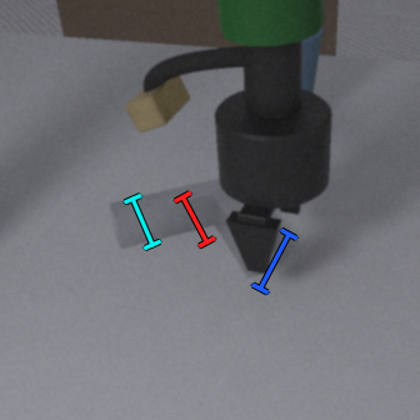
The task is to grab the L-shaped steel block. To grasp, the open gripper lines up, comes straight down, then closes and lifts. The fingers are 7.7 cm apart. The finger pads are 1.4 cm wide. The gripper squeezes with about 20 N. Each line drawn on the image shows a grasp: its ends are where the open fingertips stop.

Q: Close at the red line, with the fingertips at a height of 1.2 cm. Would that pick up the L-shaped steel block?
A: Yes
